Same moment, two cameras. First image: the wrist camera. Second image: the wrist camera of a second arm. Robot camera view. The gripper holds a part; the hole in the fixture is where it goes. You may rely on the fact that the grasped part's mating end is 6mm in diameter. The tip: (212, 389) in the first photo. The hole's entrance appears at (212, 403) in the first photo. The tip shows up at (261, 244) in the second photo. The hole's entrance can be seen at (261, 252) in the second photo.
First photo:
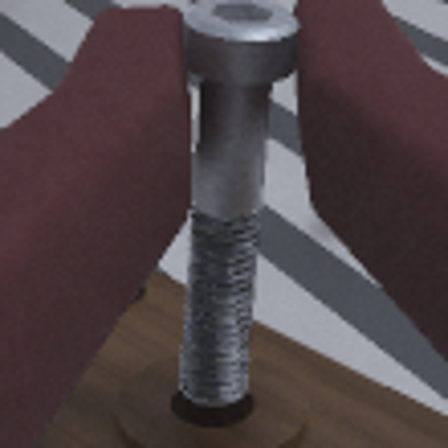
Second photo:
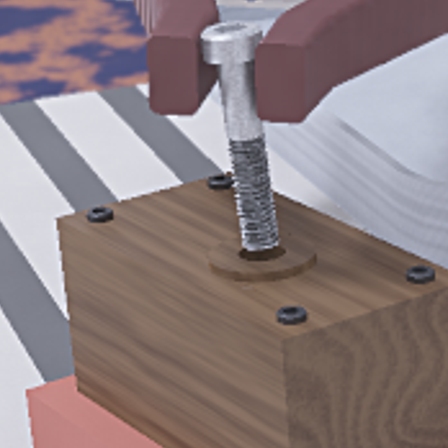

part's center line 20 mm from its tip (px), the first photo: (228, 180)
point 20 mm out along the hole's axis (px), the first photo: (212, 194)
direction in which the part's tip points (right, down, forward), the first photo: [-0.08, 0.93, 0.35]
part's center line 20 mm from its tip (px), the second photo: (243, 122)
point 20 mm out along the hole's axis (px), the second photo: (252, 131)
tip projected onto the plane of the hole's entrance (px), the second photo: (261, 252)
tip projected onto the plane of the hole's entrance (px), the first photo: (212, 403)

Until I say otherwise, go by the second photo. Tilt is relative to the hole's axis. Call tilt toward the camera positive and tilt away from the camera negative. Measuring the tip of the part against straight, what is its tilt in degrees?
+2°

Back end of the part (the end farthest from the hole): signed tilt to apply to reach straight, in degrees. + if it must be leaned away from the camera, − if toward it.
-2°

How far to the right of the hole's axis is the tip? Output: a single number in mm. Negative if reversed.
0

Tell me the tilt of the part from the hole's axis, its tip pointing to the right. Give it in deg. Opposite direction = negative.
4

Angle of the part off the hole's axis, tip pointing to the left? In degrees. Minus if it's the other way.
-4
